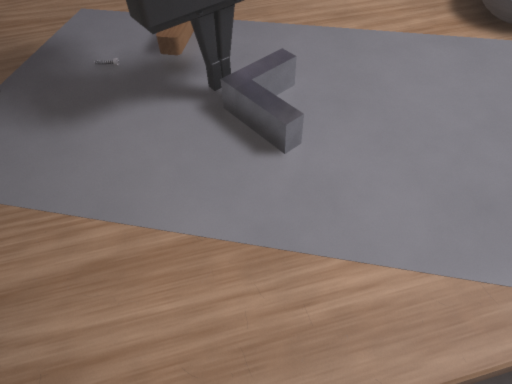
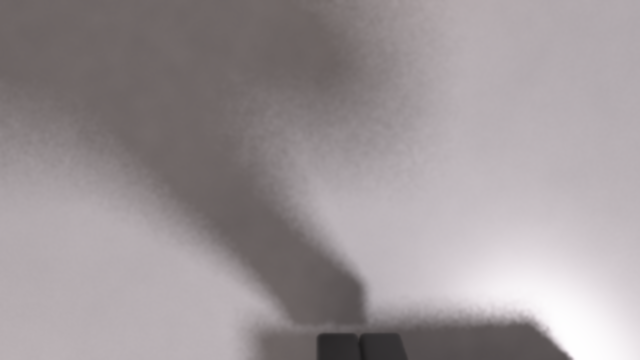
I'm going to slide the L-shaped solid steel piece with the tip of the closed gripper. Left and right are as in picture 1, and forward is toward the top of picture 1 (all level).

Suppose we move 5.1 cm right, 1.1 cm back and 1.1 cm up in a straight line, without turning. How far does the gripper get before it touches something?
About 1.5 cm
